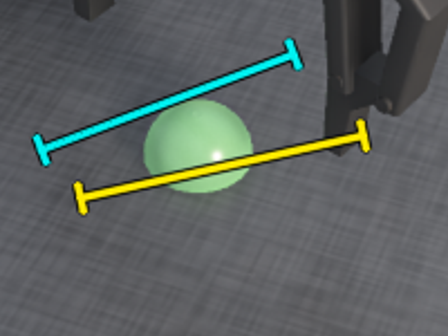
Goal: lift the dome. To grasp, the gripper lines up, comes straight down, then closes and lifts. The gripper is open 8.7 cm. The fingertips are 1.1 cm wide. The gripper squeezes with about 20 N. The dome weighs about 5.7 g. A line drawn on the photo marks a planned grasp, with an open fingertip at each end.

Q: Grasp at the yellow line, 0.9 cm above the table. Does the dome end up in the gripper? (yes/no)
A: no
